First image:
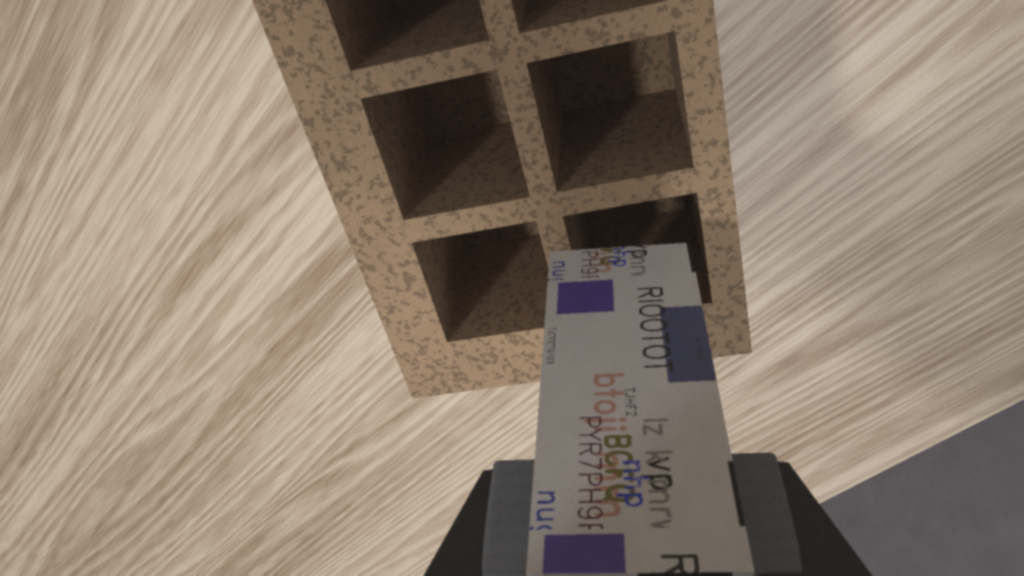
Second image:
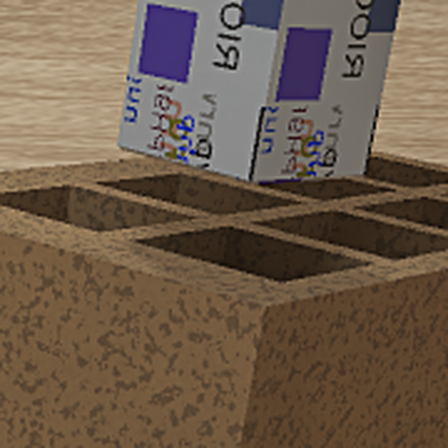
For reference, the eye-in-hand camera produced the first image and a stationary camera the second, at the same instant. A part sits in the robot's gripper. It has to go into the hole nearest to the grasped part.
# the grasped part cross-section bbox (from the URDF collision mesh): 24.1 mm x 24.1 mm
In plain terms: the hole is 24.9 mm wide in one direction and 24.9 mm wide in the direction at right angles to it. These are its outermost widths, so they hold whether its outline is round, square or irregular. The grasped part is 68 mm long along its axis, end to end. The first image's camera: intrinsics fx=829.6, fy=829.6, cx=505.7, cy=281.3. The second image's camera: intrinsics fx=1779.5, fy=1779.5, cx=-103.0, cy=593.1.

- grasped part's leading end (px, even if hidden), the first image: (622, 302)
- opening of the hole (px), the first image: (639, 260)
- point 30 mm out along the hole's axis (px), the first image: (648, 359)
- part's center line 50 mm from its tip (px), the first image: (635, 519)
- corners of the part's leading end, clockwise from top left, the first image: (553, 252), (686, 244), (687, 348), (564, 354)
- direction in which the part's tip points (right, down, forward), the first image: [0.08, -0.55, 0.83]
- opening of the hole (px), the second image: (253, 252)
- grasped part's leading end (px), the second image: (240, 163)
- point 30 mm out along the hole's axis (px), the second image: (293, 27)
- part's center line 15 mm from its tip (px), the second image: (260, 50)
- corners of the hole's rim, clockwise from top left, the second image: (128, 240), (229, 225), (377, 263), (281, 282)
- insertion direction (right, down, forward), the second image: [-0.10, 0.91, 0.40]
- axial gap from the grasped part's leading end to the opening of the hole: 11.5 mm
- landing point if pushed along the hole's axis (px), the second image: (226, 246)
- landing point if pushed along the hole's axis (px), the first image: (620, 268)

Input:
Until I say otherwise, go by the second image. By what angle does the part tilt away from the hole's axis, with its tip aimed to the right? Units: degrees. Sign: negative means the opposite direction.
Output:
0

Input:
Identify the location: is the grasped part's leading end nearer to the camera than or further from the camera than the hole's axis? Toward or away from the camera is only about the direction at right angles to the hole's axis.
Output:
further

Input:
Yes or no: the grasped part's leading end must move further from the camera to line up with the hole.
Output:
no

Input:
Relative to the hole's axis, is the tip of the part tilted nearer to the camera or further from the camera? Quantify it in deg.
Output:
0 degrees

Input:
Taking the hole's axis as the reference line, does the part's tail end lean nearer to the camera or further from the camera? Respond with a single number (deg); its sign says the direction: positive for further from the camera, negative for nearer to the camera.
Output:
0

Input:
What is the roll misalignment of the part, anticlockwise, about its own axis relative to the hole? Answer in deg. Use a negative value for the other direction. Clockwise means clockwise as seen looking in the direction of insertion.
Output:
-7

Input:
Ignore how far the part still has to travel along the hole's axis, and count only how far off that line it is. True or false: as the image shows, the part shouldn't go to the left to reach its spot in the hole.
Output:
True

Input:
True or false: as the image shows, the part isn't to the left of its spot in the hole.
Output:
False
